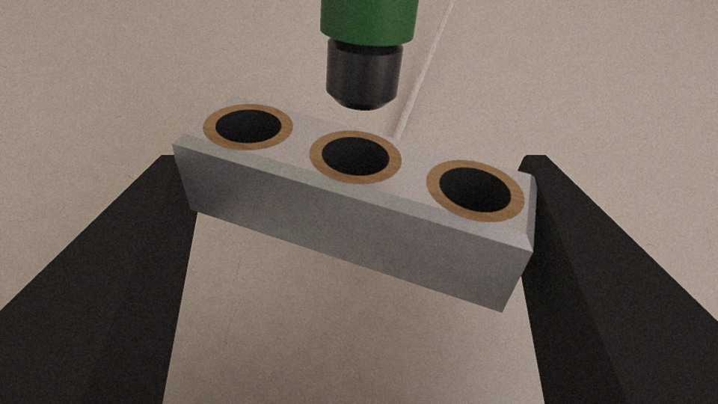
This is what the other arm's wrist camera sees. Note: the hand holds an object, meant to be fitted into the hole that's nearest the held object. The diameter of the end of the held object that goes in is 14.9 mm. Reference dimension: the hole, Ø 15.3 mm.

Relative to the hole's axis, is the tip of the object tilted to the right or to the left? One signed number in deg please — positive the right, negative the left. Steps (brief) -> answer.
Tip at [360, 100]
10 mm back along its center line: [364, 52]
If it were straight, that would be at [365, 54]
The difference has a component of 0.8 px to the left
At about 5.06 px/mm, that's 0.8 / 5.06 = 0.2 mm
Its back end leans asin(0.2 / 10) = 1° that way, so its tip points to the right
=> +1
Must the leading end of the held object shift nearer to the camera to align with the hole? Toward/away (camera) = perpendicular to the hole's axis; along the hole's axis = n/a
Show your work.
Tip at [360, 100], hole at [355, 155]
Gap along the axis ≈ 12.3 mm
Pushed straight in, it lands at [355, 149]
Its miss has a component of 6.0 px further from the camera
Scale that way ≈ 2.48 px/mm
Offset = 6.0 / 2.48 = 2.4 mm
=> Yes
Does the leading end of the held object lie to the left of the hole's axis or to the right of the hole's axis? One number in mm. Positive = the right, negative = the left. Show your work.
Tip at [360, 100], hole at [355, 155]
Gap along the axis ≈ 12.3 mm
Pushed straight in, it lands at [355, 149]
Its miss has a component of 1.2 px to the left
Scale that way ≈ 4.41 px/mm
Offset = 1.2 / 4.41 = 0.3 mm
=> -0.3
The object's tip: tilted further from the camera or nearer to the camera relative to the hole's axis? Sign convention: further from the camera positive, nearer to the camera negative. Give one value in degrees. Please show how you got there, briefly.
Tip at [360, 100]
10 mm back along its center line: [364, 52]
If it were straight, that would be at [365, 54]
The difference has a component of 1.8 px further from the camera
At about 1.99 px/mm, that's 1.8 / 1.99 = 0.9 mm
Its back end leans asin(0.9 / 10) = 5° that way, so its tip points nearer to the camera
=> -5
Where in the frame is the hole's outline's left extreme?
[321, 151]
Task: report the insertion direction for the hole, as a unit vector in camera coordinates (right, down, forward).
[-0.09, 0.76, 0.65]
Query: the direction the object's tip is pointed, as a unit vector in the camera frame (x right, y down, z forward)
[-0.08, 0.82, 0.57]
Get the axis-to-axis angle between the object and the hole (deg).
5°
